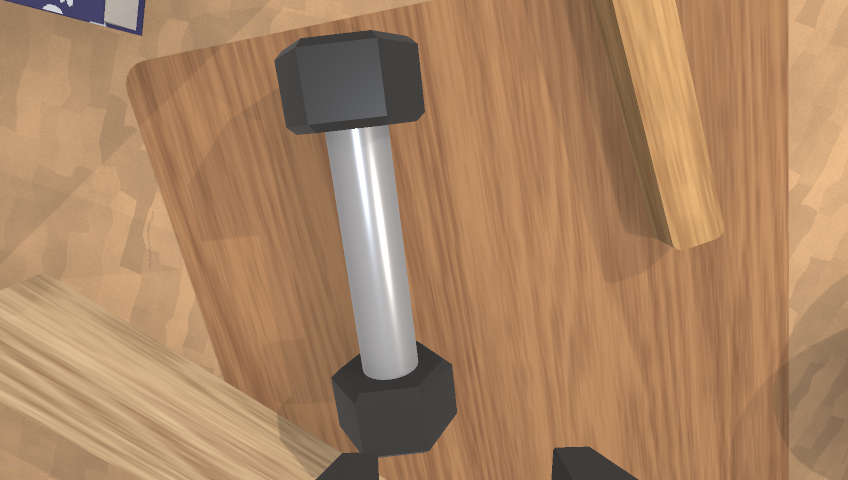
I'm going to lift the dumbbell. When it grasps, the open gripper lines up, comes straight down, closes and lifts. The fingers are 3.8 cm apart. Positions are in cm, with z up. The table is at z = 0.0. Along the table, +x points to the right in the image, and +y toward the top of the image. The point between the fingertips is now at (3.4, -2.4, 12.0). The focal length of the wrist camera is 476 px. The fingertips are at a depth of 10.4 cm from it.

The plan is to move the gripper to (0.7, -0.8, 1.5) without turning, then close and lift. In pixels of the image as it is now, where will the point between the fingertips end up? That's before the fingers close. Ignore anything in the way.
(376, 262)

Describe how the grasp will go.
It's held firmly, and lifts cleanly.

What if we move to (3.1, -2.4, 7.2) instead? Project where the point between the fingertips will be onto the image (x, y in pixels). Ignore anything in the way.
(438, 361)

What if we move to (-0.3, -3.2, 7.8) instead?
(331, 397)

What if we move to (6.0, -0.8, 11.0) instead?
(573, 379)

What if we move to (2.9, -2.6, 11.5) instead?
(441, 460)
